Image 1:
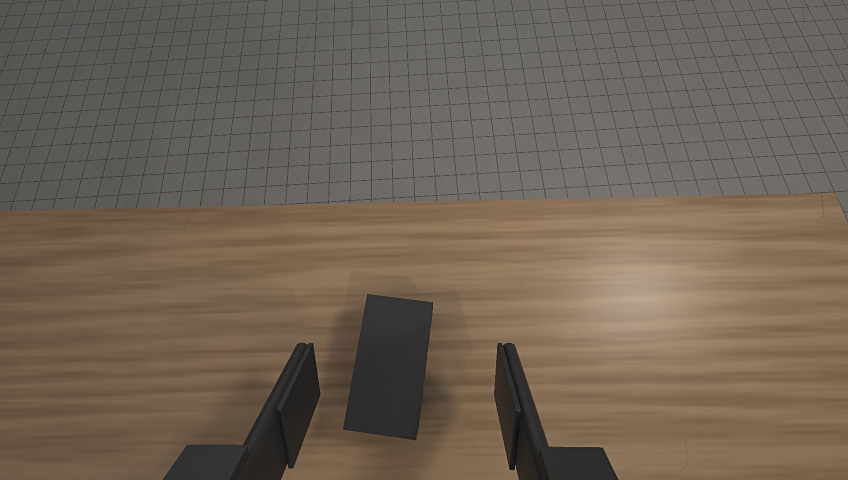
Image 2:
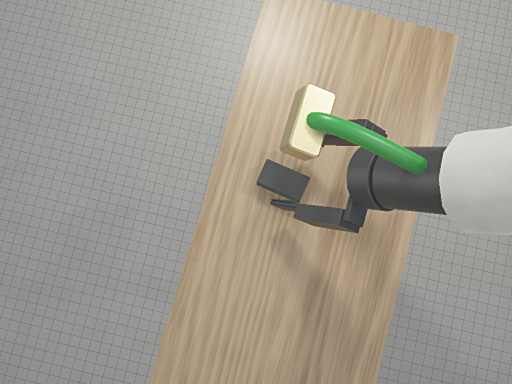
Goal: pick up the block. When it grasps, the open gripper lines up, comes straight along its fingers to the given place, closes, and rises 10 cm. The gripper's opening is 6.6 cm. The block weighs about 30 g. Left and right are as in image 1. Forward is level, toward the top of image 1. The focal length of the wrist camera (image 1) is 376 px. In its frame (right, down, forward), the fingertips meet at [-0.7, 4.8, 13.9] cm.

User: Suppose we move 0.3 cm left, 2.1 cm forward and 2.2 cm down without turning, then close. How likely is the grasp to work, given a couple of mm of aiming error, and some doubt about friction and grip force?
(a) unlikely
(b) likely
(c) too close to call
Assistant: b

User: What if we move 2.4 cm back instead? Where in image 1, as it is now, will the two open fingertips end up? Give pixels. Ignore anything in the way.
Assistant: [311, 441] and [499, 442]
